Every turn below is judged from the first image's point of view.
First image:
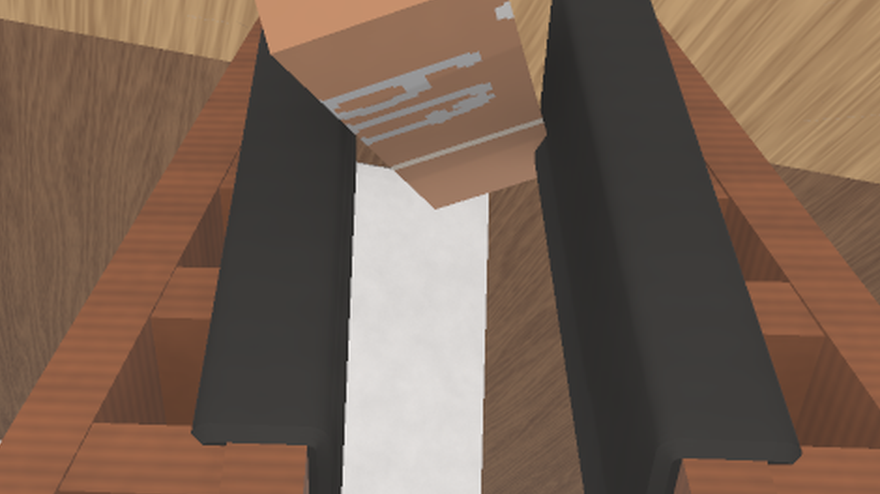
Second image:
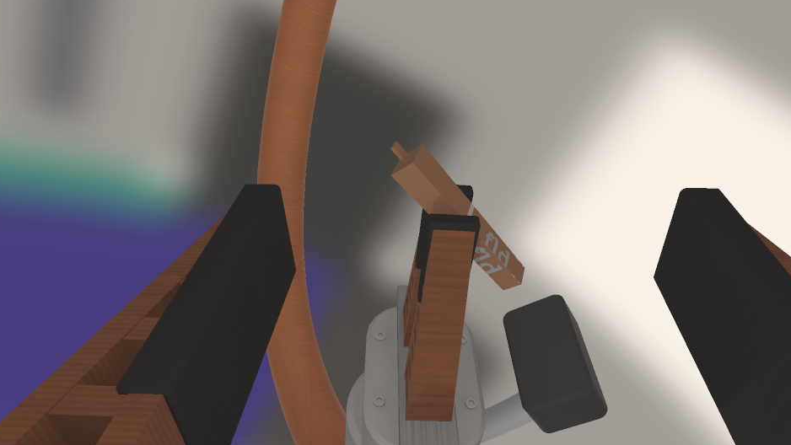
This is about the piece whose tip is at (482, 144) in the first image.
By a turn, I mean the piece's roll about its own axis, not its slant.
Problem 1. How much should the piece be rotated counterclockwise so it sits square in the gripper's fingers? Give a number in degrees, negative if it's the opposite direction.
-18

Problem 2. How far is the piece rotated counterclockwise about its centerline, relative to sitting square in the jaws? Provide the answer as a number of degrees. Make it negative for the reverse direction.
18
